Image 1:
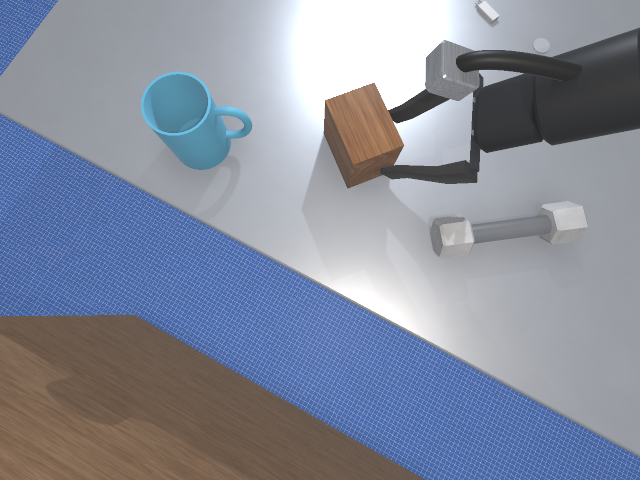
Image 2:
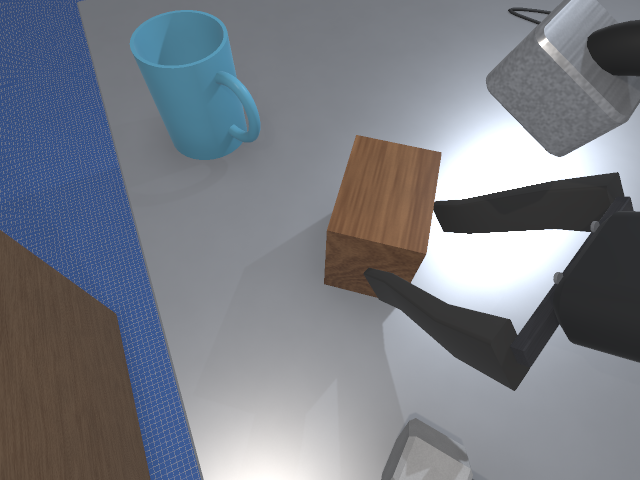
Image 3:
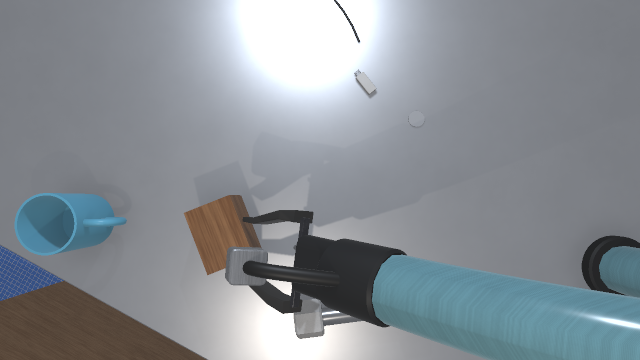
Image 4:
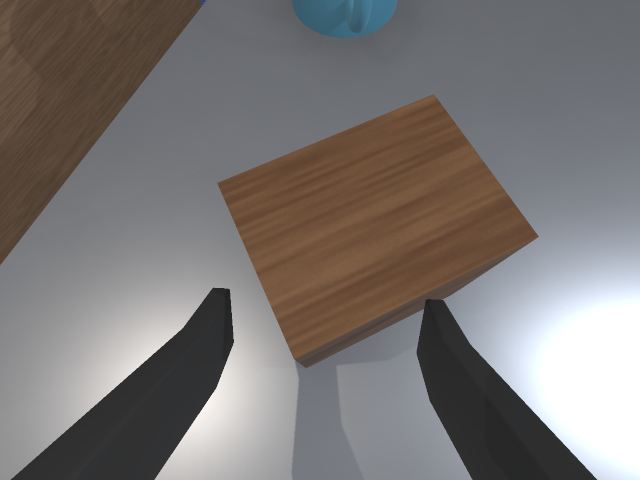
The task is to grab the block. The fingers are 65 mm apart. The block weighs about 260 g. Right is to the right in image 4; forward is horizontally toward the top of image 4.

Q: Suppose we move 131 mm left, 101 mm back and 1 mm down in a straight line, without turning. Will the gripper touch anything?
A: No
